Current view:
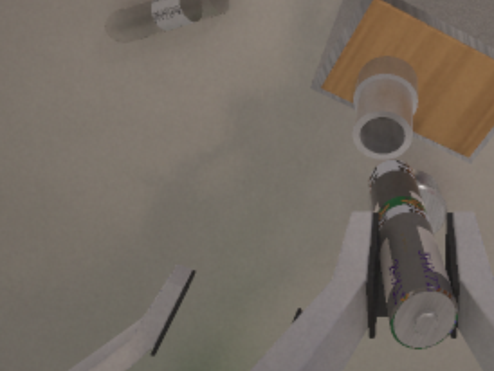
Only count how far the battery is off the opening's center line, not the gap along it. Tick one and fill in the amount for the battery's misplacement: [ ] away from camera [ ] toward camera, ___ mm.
Away from camera, 5.5 mm

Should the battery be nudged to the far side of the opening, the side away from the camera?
No

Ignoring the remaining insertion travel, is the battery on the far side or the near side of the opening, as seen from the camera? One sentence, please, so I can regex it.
It is on the far side.

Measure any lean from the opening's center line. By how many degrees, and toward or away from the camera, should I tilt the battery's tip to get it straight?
13 degrees, toward the camera.

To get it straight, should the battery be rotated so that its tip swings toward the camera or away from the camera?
Toward the camera

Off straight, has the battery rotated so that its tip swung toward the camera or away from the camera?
Away from the camera

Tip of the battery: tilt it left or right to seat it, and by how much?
Right by 9°

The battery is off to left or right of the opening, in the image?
Right
